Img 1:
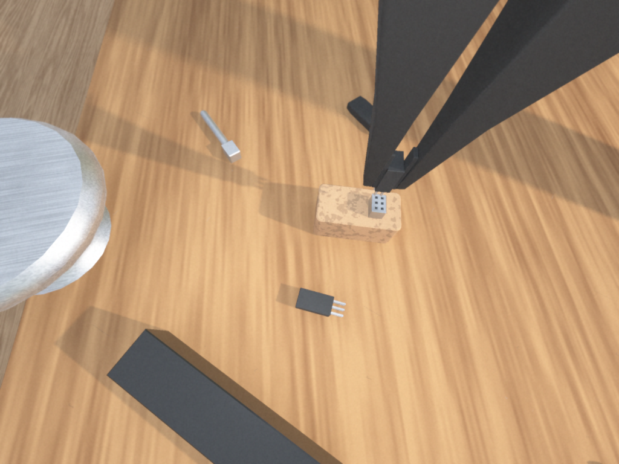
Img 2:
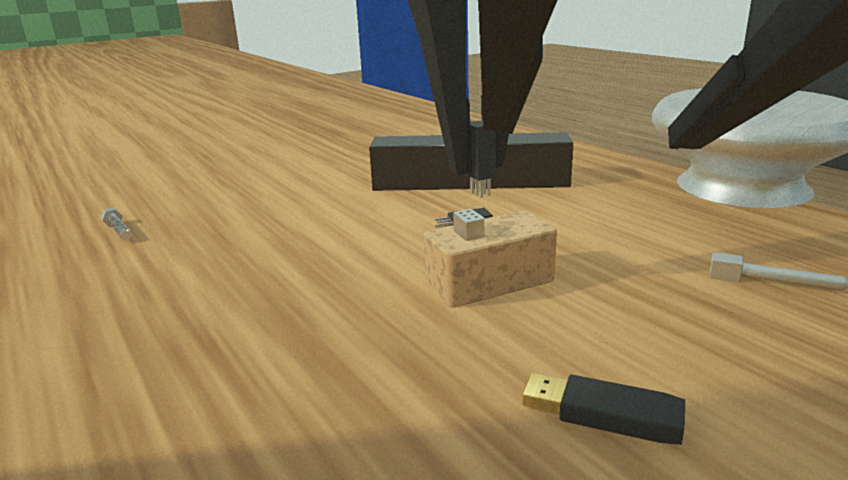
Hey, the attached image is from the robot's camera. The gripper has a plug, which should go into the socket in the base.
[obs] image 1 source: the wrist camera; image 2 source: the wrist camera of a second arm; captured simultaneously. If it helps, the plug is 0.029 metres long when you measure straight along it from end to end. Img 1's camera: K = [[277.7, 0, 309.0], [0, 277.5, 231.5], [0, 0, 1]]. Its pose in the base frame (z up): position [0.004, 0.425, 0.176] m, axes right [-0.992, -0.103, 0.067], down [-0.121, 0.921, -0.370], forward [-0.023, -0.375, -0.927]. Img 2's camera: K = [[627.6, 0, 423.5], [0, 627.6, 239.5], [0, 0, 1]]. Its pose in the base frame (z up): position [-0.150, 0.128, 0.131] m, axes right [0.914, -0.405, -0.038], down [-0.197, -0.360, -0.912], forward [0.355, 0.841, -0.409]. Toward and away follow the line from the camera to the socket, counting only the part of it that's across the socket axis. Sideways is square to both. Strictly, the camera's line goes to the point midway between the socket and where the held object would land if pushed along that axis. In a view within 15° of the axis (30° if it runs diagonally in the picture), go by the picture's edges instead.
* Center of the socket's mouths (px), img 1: x=379, y=202
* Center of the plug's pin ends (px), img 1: x=377, y=189
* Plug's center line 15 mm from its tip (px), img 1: x=386, y=175
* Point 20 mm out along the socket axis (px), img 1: x=390, y=185
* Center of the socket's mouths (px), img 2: x=468, y=214
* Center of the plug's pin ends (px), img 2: x=480, y=194
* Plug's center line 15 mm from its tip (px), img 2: x=479, y=158
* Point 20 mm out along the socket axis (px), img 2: x=468, y=168
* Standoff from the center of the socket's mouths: 9.2 mm
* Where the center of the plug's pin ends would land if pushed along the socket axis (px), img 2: x=480, y=215
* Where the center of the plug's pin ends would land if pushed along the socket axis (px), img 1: x=373, y=197
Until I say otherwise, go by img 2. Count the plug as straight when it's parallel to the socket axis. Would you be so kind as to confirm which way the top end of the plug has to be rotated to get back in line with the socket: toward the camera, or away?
Toward
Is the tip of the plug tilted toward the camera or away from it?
toward
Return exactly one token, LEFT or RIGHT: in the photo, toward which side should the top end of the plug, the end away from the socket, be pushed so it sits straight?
RIGHT
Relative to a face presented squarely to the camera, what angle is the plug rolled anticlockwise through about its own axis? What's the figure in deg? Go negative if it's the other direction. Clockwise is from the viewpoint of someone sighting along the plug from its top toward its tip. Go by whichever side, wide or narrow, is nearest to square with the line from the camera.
30
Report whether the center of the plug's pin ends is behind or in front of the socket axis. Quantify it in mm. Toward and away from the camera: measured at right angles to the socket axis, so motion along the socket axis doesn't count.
1.0 mm in front
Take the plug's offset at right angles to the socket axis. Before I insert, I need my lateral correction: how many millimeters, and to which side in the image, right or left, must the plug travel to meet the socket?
4.9 mm, left
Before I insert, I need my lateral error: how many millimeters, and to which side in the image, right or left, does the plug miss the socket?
4.9 mm, right
